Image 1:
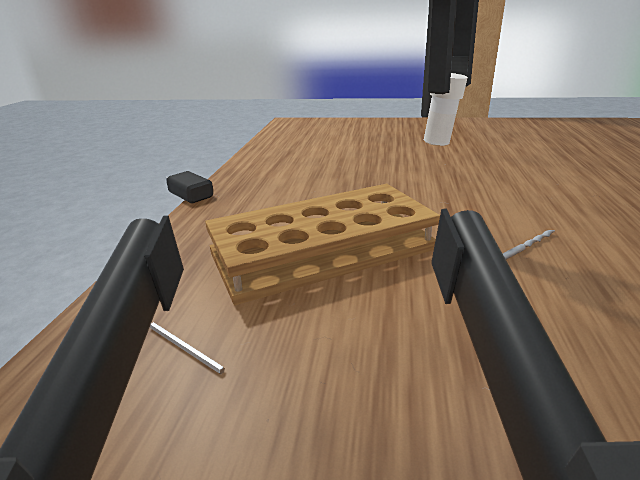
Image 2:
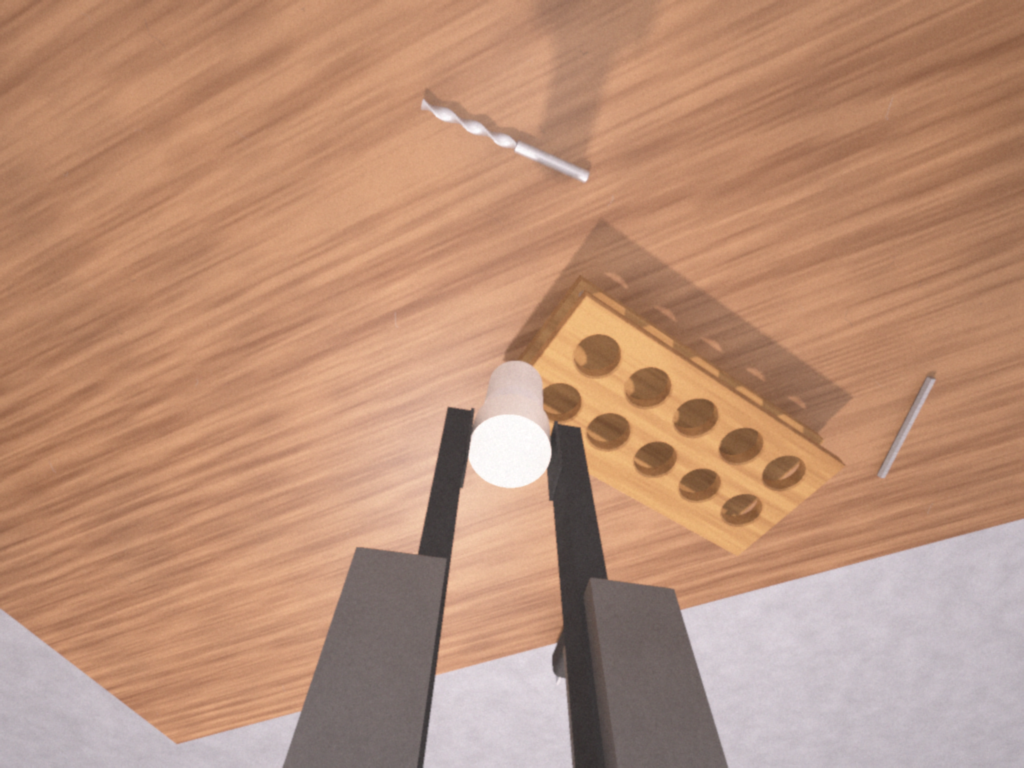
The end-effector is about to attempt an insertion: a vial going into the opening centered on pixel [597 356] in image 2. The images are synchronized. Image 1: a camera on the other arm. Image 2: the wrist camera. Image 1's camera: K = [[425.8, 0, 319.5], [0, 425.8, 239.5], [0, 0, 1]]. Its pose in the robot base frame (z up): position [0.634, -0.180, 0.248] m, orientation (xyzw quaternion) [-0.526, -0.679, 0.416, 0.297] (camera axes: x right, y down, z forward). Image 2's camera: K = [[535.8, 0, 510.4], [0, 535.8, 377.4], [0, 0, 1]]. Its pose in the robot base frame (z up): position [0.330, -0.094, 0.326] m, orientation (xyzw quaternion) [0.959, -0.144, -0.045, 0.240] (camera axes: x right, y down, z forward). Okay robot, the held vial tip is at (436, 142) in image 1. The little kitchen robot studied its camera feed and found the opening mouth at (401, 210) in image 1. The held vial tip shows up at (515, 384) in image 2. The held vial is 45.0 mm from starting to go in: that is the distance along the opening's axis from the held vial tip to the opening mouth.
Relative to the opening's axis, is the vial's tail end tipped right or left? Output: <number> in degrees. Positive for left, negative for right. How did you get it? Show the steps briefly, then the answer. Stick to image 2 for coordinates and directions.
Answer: Tip at (515, 384)
30 mm back along its center line: (512, 422)
If it were straight, that would be at (515, 430)
The difference has a component of 1.1 px left
At about 3.17 px/mm, that's 1.1 / 3.17 = 0.3 mm
Its tail end leans asin(0.3 / 30) = 1° that way, so its tip points right
So: +1
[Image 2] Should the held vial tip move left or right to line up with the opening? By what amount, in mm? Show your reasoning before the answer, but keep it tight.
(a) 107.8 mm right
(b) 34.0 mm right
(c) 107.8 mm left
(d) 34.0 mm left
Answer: Tip at (515, 384), opening at (597, 356)
Gap along the axis ≈ 45.0 mm
Pushed straight in, it lands at (516, 334)
Its miss has a component of 77.1 px left
Scale that way ≈ 2.27 px/mm
Offset = 77.1 / 2.27 = 34.0 mm
So: b
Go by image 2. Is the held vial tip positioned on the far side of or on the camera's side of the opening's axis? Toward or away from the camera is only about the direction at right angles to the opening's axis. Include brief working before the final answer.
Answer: Image 2: tip at (515, 384), opening at (597, 356)
Image 1: tip at (436, 142), opening at (401, 210)
Let g be the gap along the axis, d the offset away from image 2's camera, and s the offset to the right in image 2
s ≈ -33.9 mm
In image 2 it looks 1.7 mm out along the axis: 0.46 g + 0.88 d + 0.14 s = 1.7
In image 1 it looks 53.2 mm out along the axis: 0.91 g + 0.09 d - 0.41 s = 53.2
Solving: g = 44.8 mm, d = -16.1 mm
So: Camera's side
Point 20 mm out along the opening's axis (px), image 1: (402, 186)
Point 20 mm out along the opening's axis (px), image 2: (603, 377)
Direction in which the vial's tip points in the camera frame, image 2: [0.05, -0.38, 0.93]
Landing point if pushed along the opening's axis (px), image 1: (430, 197)
